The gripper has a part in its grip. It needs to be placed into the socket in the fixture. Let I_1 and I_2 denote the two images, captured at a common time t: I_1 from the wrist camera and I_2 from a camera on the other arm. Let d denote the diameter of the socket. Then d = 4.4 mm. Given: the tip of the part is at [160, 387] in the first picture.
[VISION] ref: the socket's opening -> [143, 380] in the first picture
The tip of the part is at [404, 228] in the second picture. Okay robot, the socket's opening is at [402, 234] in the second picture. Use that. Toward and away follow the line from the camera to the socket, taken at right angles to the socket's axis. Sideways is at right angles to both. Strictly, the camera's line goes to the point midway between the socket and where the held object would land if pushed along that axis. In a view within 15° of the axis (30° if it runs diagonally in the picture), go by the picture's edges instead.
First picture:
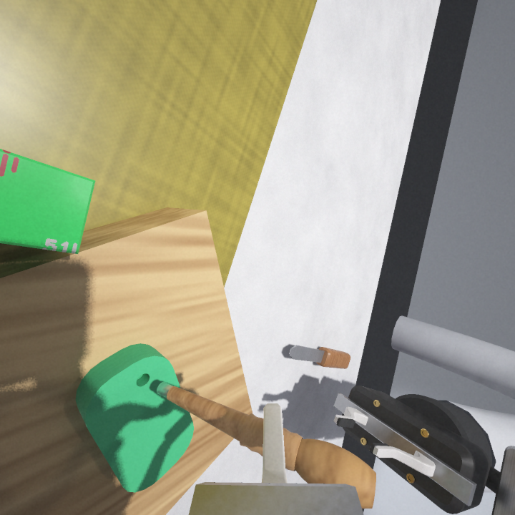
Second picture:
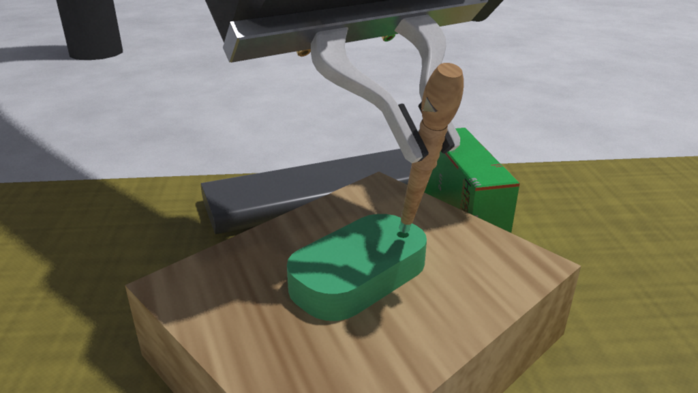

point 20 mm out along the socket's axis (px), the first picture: [173, 414]
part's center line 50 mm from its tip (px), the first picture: [307, 458]
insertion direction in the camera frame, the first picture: [-0.72, -0.16, 0.67]
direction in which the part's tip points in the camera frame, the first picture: [-0.90, -0.15, 0.41]
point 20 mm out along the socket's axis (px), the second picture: [405, 185]
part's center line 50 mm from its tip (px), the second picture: [436, 116]
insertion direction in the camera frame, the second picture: [0.00, 0.87, 0.50]
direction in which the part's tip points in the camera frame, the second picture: [-0.11, 0.68, 0.72]
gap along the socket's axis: 5.0 mm
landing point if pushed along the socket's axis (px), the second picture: [403, 240]
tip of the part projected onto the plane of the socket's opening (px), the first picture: [153, 380]

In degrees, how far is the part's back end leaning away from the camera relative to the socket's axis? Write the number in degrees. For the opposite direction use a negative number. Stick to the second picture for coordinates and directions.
-16

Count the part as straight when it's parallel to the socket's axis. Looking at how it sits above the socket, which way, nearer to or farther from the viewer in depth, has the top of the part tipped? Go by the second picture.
Toward the viewer

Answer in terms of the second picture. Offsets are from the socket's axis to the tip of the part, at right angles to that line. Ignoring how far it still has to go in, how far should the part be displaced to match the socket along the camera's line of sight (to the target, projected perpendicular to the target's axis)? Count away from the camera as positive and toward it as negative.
+4.1 mm

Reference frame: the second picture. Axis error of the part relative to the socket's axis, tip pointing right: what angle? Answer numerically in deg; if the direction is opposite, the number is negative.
-8

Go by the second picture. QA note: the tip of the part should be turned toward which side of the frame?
Right

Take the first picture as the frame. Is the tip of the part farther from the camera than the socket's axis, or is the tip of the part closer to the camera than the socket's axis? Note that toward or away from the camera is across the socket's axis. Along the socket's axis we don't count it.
farther

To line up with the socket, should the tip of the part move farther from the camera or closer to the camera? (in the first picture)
closer
